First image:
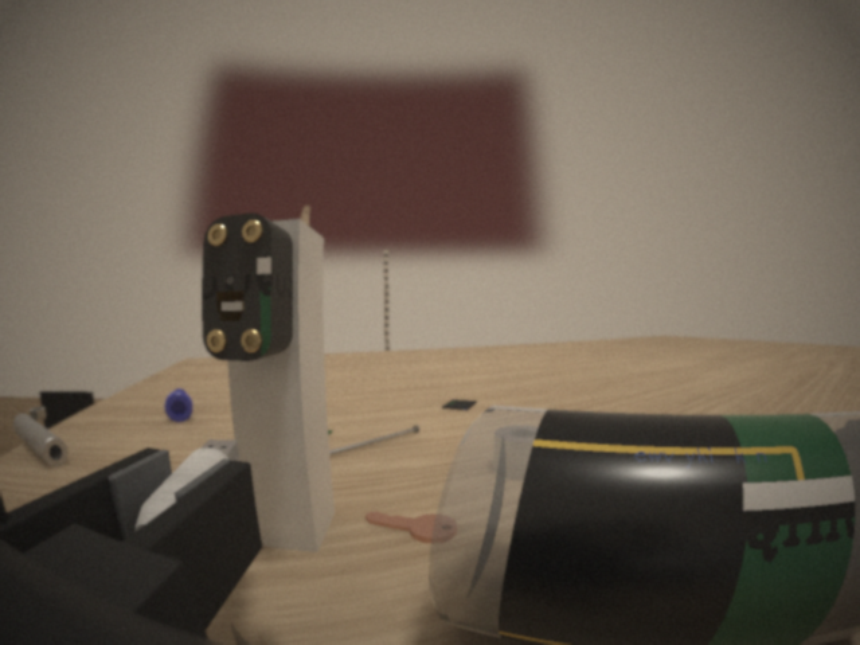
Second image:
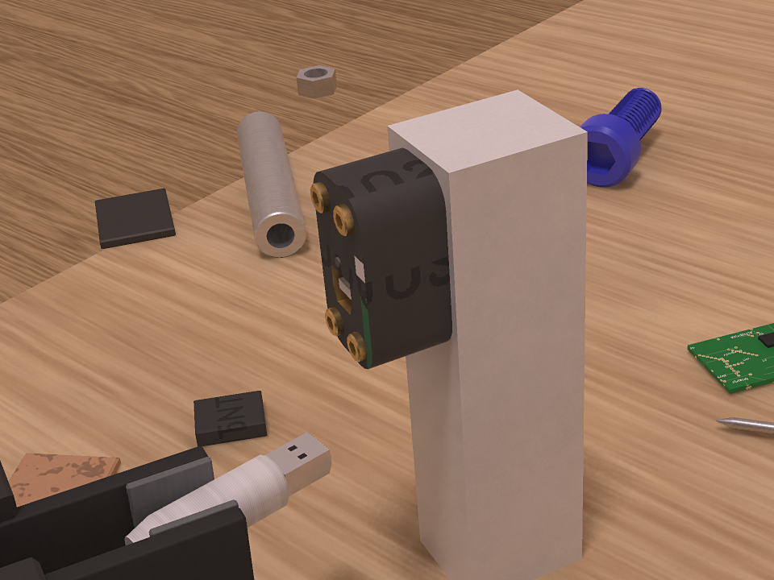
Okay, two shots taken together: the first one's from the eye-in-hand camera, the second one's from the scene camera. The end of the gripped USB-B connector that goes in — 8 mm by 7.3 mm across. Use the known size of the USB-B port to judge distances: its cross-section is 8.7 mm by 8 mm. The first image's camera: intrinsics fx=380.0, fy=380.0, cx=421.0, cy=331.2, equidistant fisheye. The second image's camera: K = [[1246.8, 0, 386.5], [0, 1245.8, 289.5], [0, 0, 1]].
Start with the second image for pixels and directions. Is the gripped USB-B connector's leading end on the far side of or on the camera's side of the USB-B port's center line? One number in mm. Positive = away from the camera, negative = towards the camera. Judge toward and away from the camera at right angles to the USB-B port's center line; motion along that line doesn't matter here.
22.8
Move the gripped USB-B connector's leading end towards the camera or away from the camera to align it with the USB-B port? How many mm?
22.8 mm towards
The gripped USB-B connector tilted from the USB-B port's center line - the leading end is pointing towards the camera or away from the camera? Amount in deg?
10° away
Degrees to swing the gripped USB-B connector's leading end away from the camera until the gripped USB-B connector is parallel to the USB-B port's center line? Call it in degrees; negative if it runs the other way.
-10
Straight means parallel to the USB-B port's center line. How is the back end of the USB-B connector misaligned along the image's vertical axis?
Tilted down
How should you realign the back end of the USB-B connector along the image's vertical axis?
Tilt it up
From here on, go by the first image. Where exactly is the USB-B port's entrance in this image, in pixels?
(230, 306)
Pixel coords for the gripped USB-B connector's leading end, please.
(224, 452)
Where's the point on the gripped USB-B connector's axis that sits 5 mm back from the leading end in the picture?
(219, 459)
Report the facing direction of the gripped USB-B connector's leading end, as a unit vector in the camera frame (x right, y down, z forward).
[-0.22, -0.04, 0.97]
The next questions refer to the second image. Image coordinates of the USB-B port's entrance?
(342, 291)
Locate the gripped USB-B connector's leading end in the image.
(320, 453)
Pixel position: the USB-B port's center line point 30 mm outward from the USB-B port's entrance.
(200, 337)
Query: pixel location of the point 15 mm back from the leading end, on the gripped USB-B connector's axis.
(262, 485)
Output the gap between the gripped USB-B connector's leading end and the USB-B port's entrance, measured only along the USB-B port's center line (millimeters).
8.9
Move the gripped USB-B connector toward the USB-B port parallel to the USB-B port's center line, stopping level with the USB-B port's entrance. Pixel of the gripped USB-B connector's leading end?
(358, 439)
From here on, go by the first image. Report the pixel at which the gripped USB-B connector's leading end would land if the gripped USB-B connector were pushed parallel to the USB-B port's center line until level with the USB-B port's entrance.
(239, 442)
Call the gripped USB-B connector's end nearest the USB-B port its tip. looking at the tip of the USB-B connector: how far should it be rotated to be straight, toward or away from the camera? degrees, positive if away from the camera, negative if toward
-12°
